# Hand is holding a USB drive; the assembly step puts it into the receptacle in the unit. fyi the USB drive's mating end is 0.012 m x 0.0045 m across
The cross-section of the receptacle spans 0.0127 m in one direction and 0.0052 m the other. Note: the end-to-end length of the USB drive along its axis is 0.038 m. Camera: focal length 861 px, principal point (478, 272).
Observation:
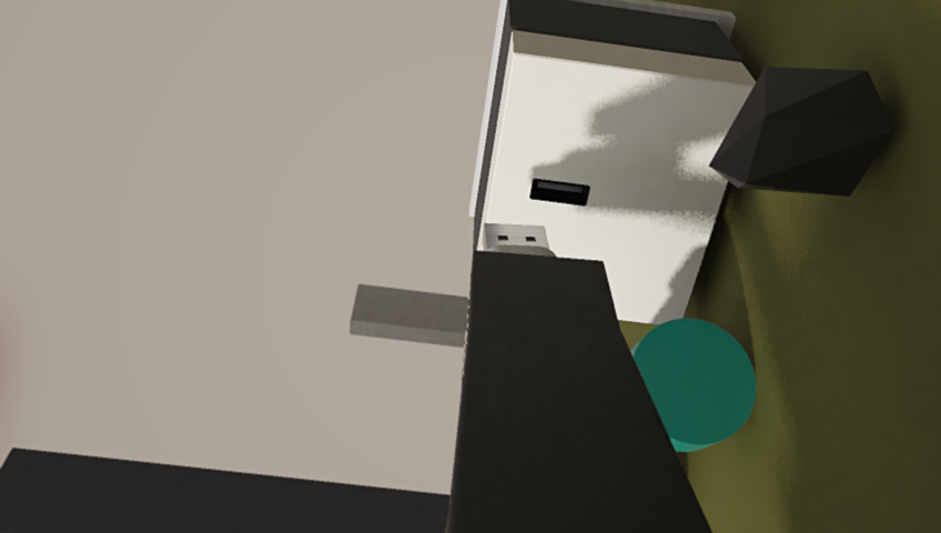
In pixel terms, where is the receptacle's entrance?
(559, 192)

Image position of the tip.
(513, 233)

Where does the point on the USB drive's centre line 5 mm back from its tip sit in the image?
(515, 246)

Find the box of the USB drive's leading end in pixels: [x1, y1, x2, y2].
[481, 222, 544, 244]

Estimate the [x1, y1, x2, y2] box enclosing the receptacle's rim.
[528, 177, 591, 206]

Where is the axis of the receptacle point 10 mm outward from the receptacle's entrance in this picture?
(562, 214)

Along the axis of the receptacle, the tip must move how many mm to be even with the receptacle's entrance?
19.6 mm

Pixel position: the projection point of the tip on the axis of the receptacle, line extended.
(566, 238)

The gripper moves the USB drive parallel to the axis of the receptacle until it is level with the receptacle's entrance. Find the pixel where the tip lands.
(511, 188)

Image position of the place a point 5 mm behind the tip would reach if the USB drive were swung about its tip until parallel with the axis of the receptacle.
(513, 246)

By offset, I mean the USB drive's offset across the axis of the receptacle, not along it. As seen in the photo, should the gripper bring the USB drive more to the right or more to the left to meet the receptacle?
It should bring it more to the right.

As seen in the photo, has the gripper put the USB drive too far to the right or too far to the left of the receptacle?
It has put it too far to the left.

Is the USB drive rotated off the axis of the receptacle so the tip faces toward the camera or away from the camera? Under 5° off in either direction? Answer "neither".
neither

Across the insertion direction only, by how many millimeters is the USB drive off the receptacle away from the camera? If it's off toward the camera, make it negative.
-2.1 mm

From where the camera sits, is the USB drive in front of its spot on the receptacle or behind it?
in front

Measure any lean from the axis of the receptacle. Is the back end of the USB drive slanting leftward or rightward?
It slants rightward.

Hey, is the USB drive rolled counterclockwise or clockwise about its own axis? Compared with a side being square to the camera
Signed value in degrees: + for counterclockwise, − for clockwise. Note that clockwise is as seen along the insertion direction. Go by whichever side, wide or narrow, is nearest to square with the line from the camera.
-14
